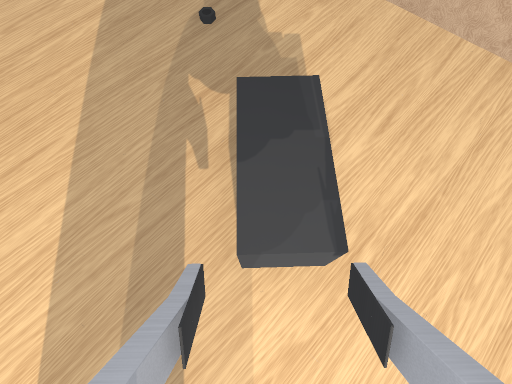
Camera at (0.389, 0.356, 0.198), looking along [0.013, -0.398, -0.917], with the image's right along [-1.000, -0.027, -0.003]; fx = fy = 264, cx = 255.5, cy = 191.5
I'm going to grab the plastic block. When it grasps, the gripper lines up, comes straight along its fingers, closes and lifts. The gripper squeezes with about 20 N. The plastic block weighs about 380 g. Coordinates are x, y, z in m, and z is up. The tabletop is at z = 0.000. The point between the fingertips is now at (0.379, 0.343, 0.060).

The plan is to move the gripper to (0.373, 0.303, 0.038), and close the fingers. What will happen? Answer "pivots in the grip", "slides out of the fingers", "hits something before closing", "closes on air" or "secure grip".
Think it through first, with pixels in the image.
Open fingertips: (227, 218) and (340, 217)
Their height above the table: 0.038 m
Way in: clear.
The fingers overlap it by 0.029 m from their tips.
Width at the pads: 0.060 m
Once gripped, the pads press on it head-on.
Weight: about 380 g
Center of mass: (280, 171)
The pads can hold that.
Answer: secure grip

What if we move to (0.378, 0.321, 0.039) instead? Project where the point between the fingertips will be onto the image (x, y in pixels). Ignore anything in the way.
(275, 245)

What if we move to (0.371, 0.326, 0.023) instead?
(284, 257)
